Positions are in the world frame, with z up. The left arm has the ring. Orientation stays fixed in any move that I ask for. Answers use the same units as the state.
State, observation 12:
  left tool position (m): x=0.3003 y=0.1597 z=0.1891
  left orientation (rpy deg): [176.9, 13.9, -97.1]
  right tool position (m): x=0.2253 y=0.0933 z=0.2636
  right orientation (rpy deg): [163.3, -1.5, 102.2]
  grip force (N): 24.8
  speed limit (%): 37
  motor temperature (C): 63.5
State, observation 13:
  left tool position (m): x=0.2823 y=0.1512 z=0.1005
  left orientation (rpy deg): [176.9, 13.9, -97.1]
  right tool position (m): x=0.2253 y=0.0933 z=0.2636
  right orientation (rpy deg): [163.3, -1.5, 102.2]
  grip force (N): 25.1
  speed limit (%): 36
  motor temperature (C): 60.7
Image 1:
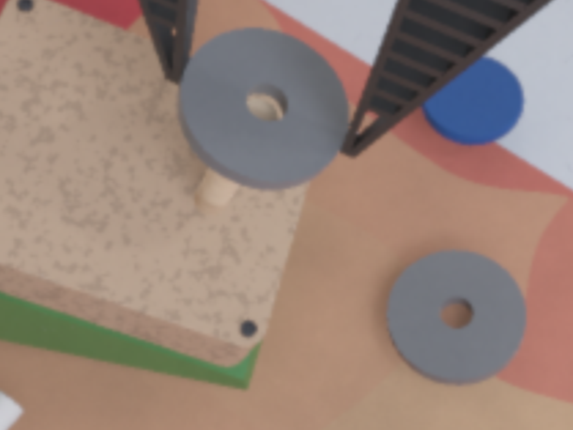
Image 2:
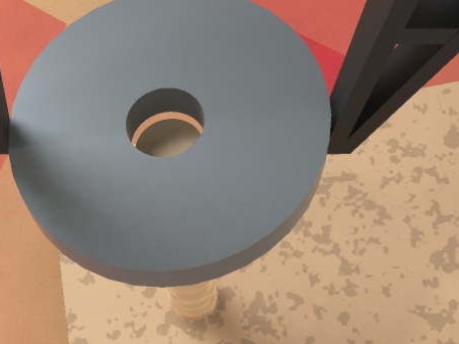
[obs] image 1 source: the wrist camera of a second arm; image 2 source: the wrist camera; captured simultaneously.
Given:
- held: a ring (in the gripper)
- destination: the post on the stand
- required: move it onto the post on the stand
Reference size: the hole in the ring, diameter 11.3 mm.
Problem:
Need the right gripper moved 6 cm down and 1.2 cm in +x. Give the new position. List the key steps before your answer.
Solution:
Now at x=0.2253 y=0.0933 z=0.2636
Move by x=0.0120 y=0.0000 z=-0.0600
x: 0.2253 + 0.0120 = 0.2373
y: 0.0933 + 0.0000 = 0.0933
z: 0.2636 - 0.0600 = 0.2036
=> x=0.2373 y=0.0933 z=0.2036
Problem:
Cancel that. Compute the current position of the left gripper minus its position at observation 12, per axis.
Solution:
x=-0.0180 y=-0.0085 z=-0.0886
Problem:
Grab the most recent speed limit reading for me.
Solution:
36%
